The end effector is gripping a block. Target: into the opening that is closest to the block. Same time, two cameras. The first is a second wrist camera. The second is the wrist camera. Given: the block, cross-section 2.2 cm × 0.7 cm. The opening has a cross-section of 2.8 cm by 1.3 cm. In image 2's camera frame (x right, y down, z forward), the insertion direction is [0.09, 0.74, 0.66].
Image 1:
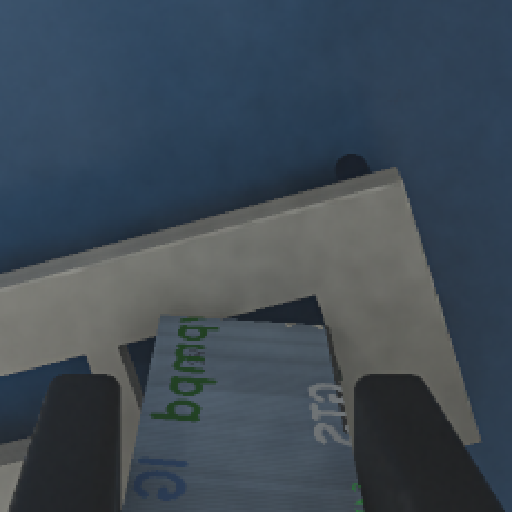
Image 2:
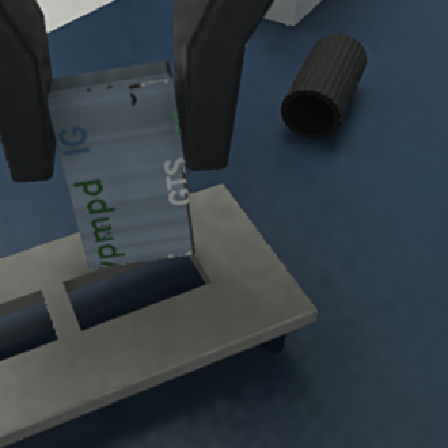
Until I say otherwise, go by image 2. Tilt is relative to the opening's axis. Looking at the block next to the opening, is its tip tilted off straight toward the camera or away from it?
Its tip is tilted off toward the camera.
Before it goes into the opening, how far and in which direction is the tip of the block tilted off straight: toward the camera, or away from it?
10° toward the camera
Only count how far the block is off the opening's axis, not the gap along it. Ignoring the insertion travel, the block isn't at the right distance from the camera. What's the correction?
Bring it closer to the camera.
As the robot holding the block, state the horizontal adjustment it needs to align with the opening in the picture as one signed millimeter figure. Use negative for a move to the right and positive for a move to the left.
+1.8 mm
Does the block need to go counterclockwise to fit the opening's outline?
Yes
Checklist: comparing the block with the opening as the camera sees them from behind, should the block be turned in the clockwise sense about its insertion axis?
No
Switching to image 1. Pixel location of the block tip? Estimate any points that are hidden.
x=244, y=344
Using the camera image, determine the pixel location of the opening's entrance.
x=229, y=363
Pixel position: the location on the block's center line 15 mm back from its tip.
x=243, y=417
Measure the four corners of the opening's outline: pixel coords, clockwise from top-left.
x=117, y=346, x=315, y=294, x=343, y=380, x=146, y=429
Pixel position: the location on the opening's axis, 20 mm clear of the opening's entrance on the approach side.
x=236, y=494
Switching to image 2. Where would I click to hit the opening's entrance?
x=136, y=282
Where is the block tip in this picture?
x=141, y=253
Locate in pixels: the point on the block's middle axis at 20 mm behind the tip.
x=126, y=173
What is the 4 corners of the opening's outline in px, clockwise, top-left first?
x=62, y=282, x=185, y=238, x=212, y=282, x=81, y=331
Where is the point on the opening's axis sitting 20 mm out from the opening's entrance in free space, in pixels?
x=127, y=215
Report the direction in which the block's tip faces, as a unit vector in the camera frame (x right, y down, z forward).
[0.16, 0.84, 0.53]
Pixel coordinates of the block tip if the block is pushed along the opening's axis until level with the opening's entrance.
x=142, y=262
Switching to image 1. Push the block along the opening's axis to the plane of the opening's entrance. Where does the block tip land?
x=242, y=329
